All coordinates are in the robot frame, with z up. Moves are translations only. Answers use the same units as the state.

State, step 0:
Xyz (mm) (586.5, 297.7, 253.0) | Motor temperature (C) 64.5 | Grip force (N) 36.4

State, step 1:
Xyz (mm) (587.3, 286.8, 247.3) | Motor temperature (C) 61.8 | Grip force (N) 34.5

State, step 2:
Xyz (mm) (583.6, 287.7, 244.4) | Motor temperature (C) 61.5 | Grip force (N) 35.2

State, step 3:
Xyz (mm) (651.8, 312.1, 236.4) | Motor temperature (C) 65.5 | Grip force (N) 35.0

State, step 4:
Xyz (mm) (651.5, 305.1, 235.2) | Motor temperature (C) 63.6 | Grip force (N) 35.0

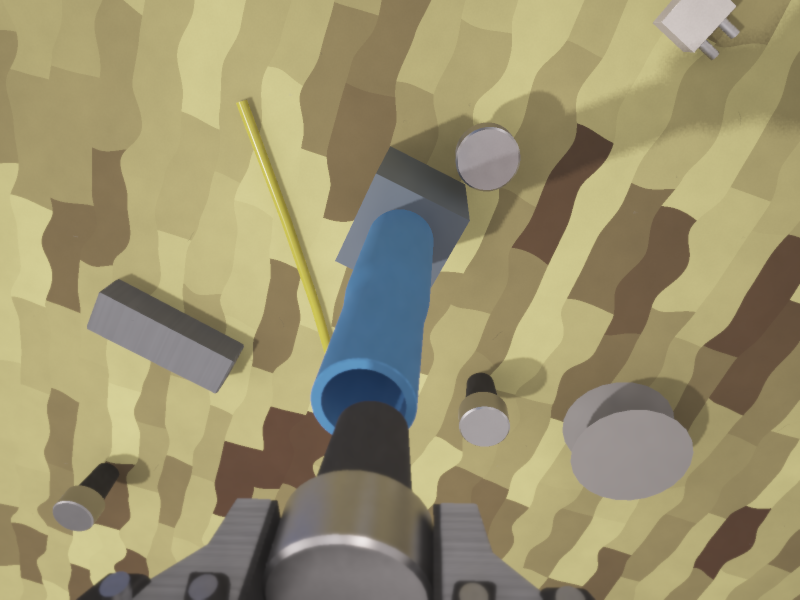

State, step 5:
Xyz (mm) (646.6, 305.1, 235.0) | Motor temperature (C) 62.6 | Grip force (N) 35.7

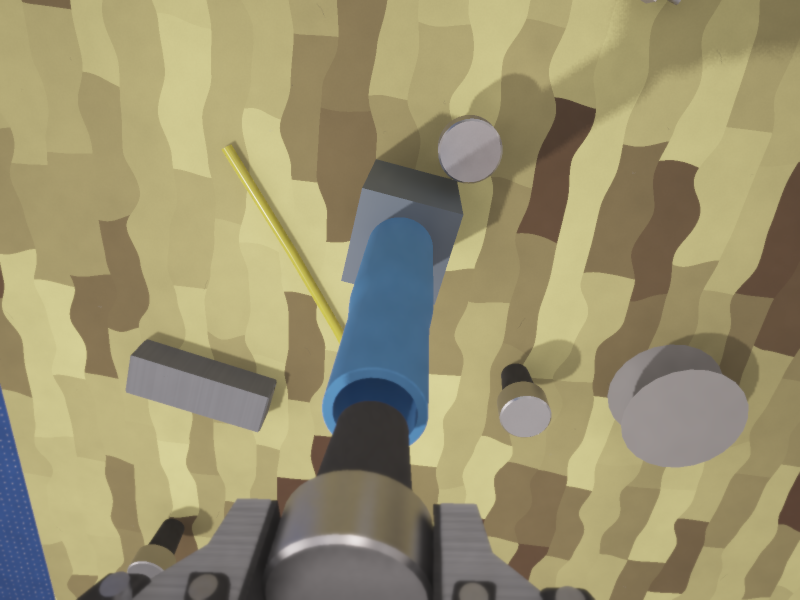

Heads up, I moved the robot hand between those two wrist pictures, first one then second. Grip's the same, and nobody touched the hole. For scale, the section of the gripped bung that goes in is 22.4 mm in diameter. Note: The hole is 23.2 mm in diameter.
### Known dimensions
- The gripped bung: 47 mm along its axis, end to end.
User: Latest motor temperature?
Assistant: 62.6 C
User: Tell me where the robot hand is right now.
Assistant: (646.6, 305.1, 235.0)
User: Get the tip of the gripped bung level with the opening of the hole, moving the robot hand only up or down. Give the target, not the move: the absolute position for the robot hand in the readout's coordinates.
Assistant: (646.6, 305.1, 228.0)
